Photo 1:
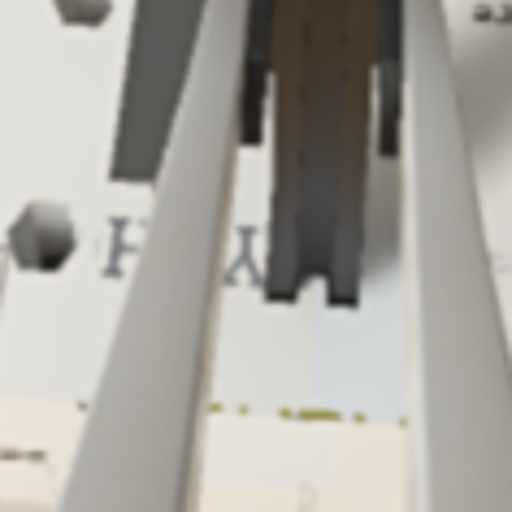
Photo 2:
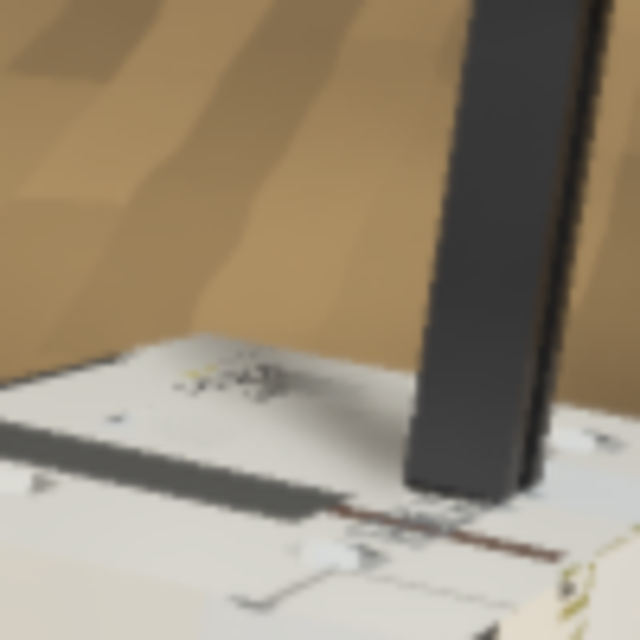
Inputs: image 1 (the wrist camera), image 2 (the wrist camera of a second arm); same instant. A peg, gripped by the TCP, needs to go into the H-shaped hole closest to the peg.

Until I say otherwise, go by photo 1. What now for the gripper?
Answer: It's lined up and straight, so push it straight in.
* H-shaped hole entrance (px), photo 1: (314, 254)
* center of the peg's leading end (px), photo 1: (315, 251)
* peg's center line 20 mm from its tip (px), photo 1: (320, 149)
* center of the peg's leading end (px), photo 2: (471, 487)
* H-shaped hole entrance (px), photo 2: (474, 490)
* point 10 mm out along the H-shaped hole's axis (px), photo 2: (491, 370)
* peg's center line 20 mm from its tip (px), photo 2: (507, 247)
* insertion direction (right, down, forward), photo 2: [-0.16, 0.98, 0.10]
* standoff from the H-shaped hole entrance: 0 mm
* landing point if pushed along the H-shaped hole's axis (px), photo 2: (471, 489)
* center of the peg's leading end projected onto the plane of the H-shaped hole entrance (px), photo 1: (315, 252)
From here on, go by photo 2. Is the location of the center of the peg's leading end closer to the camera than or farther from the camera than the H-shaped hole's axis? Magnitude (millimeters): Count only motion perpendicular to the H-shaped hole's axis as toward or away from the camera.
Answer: 0 mm
